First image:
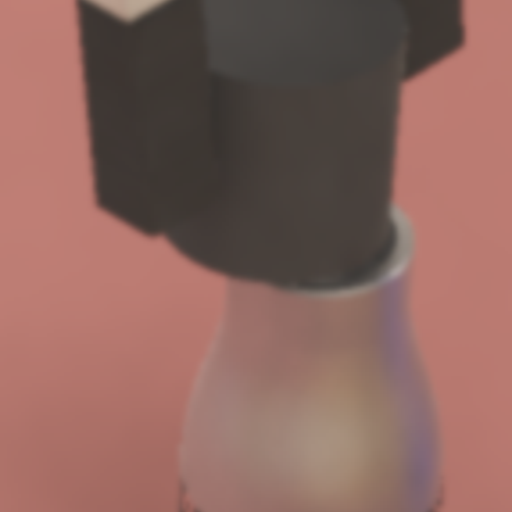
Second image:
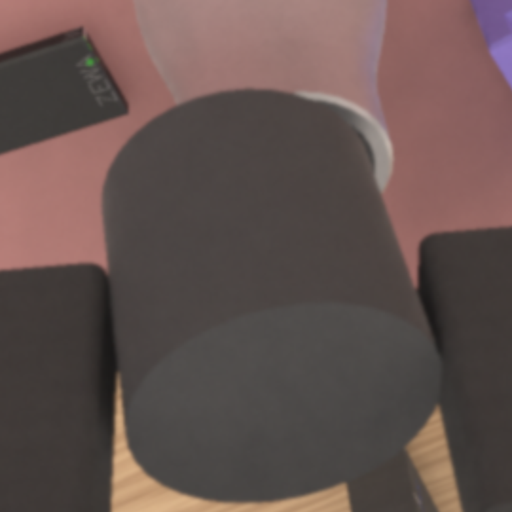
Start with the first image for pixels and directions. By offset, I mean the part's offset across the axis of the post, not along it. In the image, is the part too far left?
Yes

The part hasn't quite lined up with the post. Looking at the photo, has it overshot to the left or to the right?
It has overshot to the left.

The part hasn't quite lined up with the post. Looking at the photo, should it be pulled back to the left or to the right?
It should be pulled back to the right.

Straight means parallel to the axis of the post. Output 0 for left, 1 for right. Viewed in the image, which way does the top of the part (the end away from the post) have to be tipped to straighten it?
0

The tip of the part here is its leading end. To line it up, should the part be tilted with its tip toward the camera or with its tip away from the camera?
Tilt it 4.1° with its tip away from the camera.

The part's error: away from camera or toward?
Toward the camera.
